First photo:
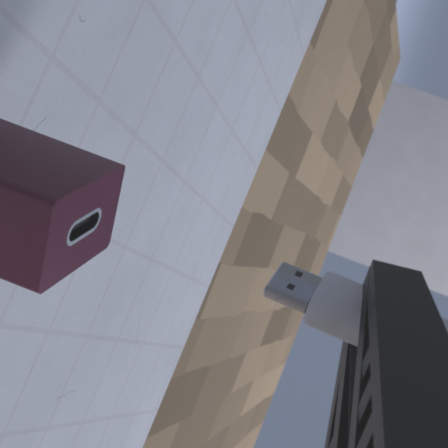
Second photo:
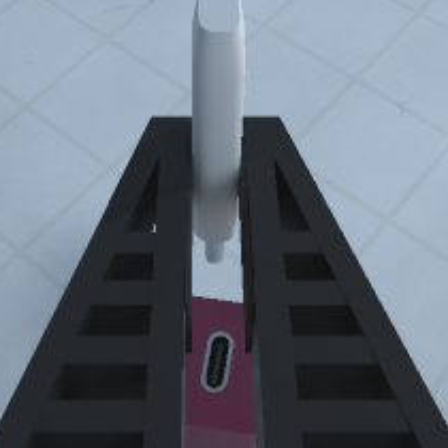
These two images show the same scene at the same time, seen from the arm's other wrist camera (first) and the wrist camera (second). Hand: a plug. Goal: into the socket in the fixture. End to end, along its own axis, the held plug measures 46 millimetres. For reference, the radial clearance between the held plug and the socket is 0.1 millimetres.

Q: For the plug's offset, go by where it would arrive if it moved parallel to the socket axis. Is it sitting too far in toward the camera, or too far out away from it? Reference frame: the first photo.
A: Too far out away from it
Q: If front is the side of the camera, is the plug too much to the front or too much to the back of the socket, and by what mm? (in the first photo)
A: Too much to the back, 4.0 mm.
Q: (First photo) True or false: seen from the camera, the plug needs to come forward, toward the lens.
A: True
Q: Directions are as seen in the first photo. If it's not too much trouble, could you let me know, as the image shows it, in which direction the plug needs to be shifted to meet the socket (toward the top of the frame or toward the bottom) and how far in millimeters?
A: Toward the bottom of the frame, 2.8 mm
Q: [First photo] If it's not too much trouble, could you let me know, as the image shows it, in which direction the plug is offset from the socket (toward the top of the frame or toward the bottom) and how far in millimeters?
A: Toward the top of the frame, 2.8 mm
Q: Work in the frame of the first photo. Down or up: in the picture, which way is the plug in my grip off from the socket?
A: up
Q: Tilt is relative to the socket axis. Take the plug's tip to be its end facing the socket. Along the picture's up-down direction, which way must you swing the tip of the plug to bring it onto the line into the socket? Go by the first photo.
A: Downward
